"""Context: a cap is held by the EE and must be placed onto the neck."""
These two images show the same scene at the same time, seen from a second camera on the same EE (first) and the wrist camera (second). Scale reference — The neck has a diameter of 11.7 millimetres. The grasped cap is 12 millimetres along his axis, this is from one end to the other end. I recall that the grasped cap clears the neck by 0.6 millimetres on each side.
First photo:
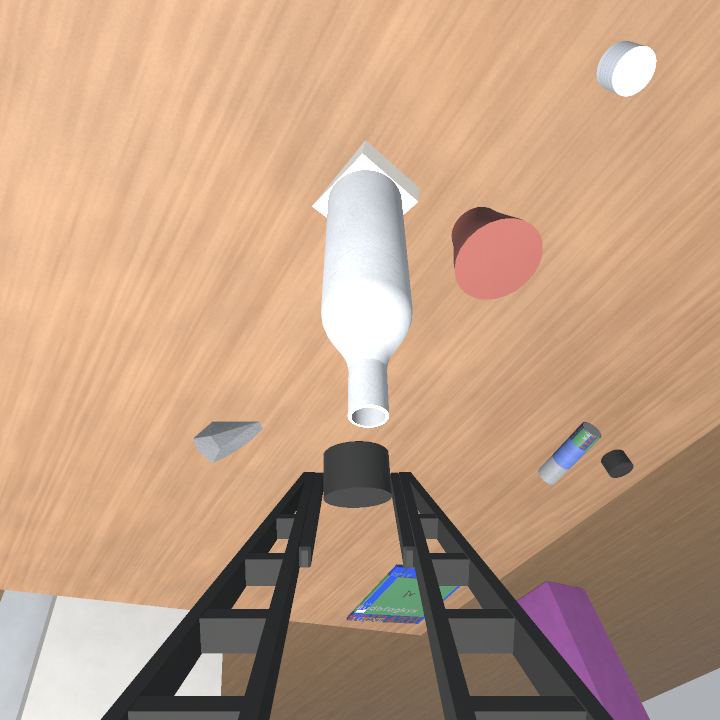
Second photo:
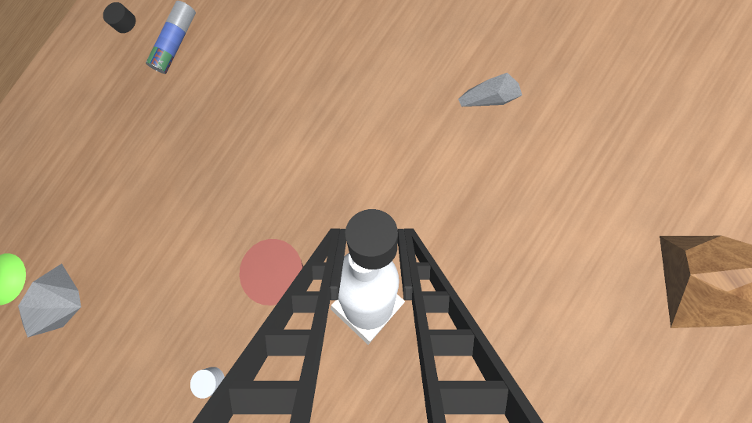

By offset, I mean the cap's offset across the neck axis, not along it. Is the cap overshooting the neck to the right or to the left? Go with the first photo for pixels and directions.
left
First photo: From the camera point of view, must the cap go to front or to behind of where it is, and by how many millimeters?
To front, 0.9 mm
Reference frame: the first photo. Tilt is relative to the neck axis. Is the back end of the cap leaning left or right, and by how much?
Right, 2°
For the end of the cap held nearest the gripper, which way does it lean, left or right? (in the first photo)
right
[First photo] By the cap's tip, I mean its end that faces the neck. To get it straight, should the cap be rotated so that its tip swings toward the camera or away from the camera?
Away from the camera
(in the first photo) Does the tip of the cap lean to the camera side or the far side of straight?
It leans to the camera side, by 7°.
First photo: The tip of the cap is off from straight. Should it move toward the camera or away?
away
